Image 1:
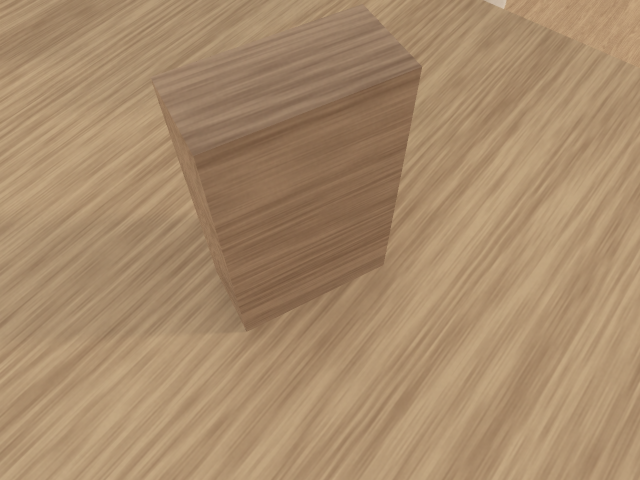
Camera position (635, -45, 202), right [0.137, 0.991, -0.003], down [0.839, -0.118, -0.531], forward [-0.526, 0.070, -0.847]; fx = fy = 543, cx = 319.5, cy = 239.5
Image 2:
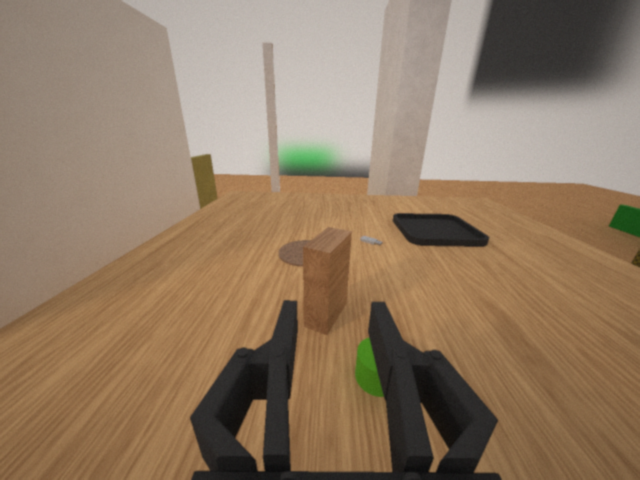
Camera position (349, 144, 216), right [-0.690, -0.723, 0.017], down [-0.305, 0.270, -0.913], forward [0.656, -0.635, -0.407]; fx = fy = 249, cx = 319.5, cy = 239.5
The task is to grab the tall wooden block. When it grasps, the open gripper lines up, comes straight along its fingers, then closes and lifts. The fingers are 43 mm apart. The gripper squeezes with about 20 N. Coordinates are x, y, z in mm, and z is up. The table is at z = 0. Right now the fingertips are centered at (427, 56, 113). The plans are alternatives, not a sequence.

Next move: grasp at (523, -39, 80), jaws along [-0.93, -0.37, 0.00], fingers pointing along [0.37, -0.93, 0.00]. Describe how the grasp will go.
It's held firmly, and lifts cleanly.

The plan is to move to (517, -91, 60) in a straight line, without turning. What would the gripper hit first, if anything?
The tall wooden block

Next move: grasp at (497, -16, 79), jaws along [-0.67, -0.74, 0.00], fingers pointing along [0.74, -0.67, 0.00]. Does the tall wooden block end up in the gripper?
No.

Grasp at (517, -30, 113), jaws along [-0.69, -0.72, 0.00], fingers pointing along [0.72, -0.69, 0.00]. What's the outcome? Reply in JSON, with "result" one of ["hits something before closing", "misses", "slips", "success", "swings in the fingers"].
{"result": "hits something before closing"}

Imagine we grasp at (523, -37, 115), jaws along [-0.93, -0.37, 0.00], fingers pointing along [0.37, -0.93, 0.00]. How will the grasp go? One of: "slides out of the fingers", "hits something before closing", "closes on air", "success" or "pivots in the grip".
success

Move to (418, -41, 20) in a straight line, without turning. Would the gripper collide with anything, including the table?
Yes.

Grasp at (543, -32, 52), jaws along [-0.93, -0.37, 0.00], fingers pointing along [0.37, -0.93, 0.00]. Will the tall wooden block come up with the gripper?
No.

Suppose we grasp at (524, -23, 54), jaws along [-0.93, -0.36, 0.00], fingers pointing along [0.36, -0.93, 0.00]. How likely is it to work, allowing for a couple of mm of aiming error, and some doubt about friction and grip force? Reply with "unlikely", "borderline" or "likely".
borderline
